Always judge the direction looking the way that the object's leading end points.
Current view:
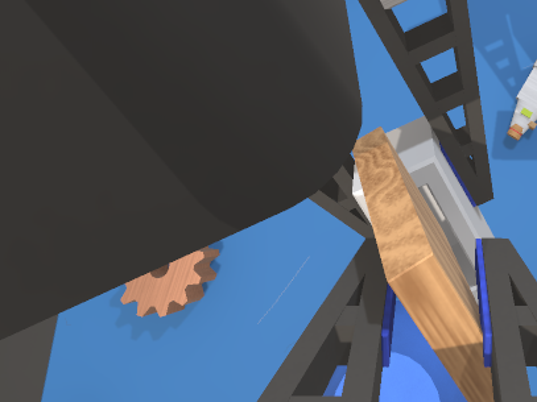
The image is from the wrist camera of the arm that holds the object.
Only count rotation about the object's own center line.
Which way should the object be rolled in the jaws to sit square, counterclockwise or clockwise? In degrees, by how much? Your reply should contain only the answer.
27° clockwise
